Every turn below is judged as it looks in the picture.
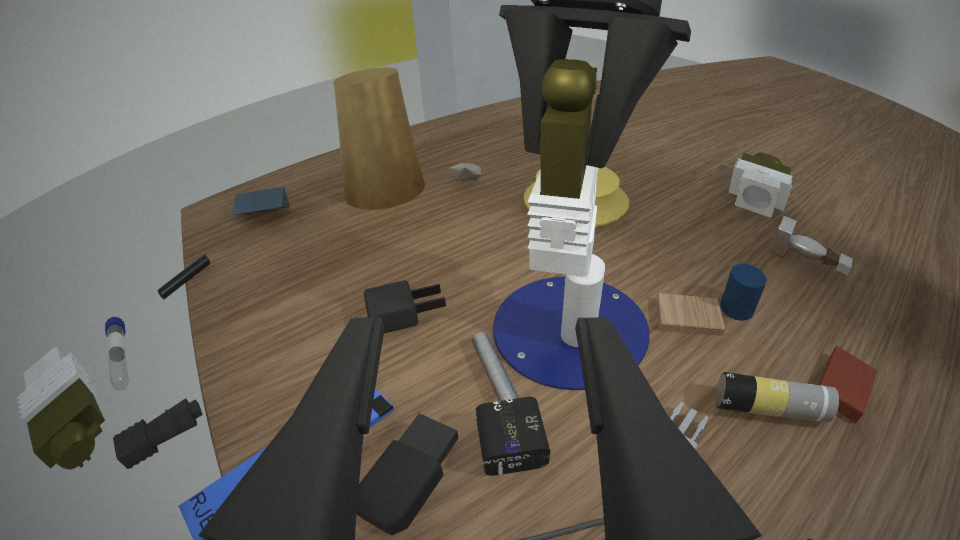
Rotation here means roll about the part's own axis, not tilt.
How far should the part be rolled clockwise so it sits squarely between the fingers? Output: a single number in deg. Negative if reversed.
18
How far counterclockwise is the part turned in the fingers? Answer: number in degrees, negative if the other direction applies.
18
